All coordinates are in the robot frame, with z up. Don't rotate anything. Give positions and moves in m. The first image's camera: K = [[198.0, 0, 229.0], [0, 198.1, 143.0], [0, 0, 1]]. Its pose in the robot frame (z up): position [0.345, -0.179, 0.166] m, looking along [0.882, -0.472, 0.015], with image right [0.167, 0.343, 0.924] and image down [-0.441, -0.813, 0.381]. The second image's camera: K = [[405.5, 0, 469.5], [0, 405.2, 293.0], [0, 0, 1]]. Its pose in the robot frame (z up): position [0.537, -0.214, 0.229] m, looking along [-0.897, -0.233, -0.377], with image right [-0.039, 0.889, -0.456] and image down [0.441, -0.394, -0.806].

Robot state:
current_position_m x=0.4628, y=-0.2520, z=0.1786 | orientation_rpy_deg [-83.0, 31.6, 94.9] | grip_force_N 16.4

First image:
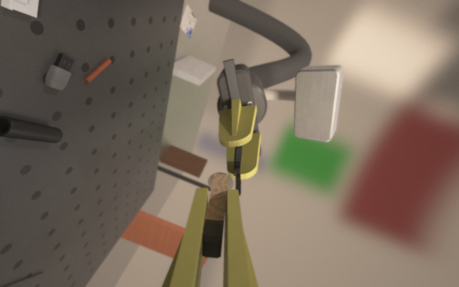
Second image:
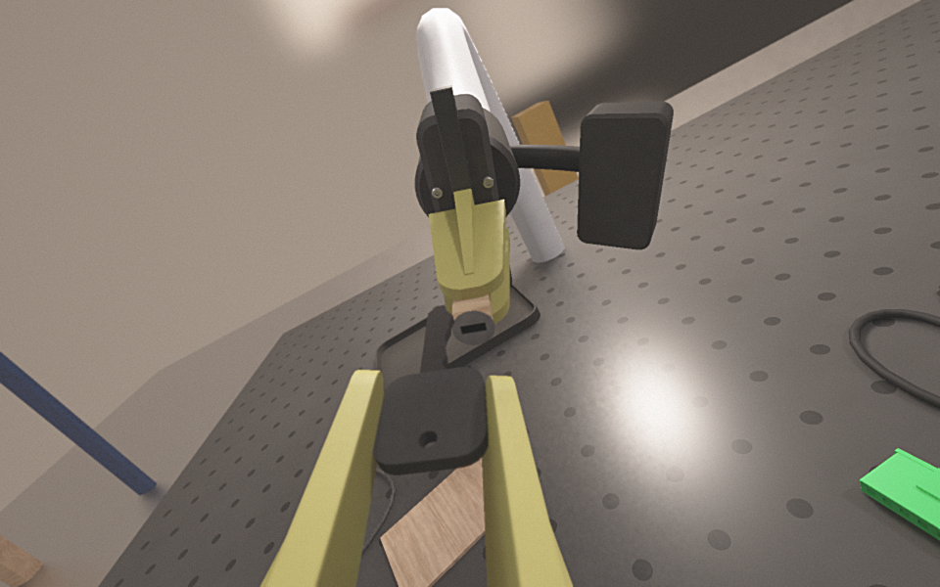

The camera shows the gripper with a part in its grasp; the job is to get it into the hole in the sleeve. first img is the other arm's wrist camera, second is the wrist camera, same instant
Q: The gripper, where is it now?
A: x=0.4628, y=-0.2520, z=0.1786
